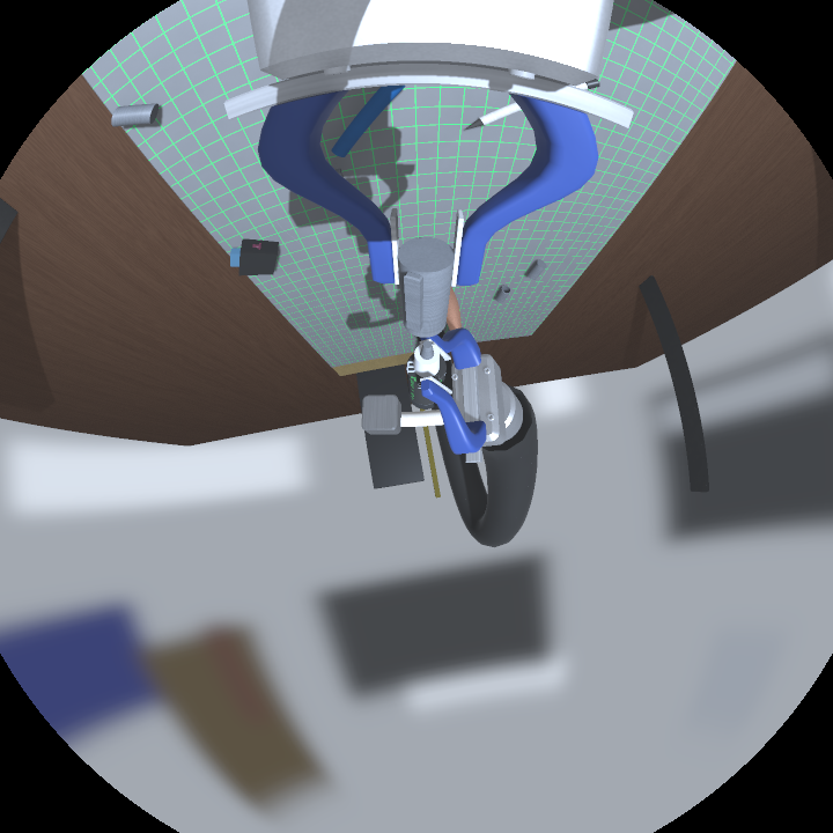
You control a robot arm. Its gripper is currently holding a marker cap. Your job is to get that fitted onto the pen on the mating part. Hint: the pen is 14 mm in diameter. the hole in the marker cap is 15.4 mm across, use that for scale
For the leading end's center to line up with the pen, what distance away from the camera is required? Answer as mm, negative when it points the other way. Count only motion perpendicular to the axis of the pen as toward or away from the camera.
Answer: +2
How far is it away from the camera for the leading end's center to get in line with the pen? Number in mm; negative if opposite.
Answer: +2
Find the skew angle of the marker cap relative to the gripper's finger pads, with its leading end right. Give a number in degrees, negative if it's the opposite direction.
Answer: 0.0
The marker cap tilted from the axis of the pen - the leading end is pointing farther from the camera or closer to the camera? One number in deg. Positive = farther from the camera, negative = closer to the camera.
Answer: 0.0
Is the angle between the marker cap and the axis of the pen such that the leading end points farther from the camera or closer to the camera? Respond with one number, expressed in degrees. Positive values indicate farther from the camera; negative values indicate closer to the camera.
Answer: 0.0
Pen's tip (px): (427, 344)
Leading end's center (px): (424, 320)
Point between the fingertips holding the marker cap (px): (425, 279)
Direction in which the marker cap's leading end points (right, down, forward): [0.01, 0.31, 0.95]
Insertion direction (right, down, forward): [0.01, 0.31, 0.95]
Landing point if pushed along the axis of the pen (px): (423, 347)
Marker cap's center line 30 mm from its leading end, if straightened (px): (425, 266)
